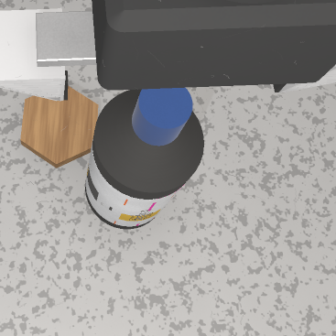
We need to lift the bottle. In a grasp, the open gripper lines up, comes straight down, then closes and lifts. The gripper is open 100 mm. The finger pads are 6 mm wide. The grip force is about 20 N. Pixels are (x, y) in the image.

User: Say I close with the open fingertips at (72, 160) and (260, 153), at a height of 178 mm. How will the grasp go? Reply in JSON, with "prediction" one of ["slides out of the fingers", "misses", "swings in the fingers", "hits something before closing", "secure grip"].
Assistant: {"prediction": "misses"}
